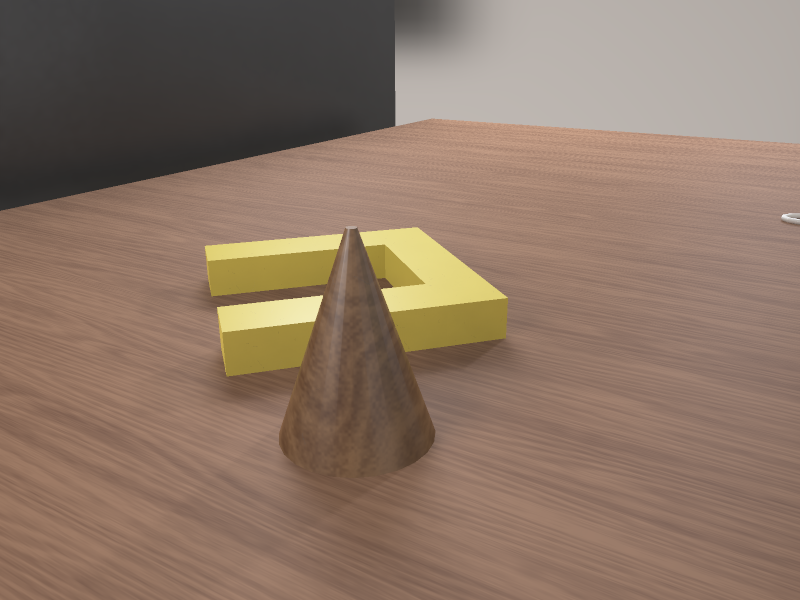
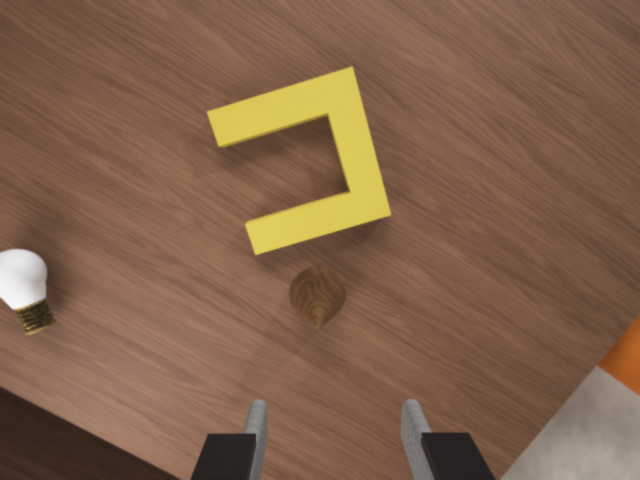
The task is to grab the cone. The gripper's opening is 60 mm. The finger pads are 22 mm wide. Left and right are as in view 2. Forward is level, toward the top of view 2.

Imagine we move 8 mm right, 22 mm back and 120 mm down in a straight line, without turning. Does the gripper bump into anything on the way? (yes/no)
no
